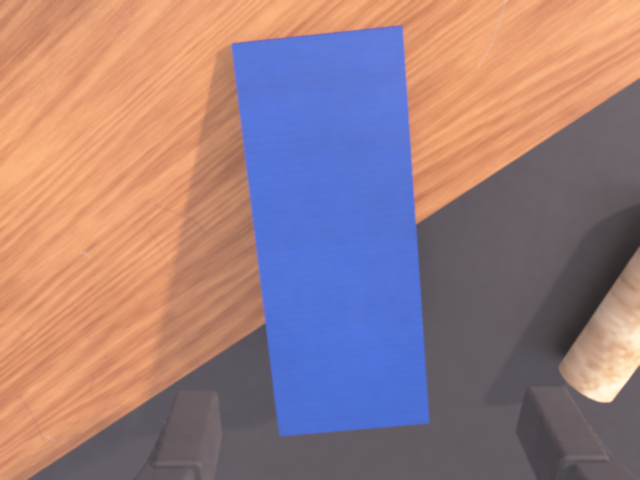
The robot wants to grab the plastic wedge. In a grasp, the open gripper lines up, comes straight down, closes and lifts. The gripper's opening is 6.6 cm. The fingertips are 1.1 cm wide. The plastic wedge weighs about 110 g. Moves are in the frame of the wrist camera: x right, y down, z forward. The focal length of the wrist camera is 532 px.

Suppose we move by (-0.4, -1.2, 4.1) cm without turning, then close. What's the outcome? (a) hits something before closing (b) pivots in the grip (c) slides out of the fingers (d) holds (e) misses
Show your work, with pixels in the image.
Open fingertips: (231, 326) and (453, 324)
Their height above the table: 3.5 cm
Way in: clear.
Between the pads: nothing. They close 0.6 cm short of it.
Answer: e

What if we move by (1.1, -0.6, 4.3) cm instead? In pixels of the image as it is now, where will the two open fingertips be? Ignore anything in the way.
(283, 346) and (501, 344)

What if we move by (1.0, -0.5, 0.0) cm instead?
(263, 390) and (562, 387)

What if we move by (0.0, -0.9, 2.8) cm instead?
(239, 348) and (481, 346)

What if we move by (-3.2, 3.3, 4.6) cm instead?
(144, 471) and (360, 468)

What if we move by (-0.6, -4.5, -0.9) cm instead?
(183, 204) and (509, 203)

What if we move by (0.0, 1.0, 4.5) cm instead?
(247, 397) and (464, 395)

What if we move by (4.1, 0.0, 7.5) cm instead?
(374, 345) and (556, 344)
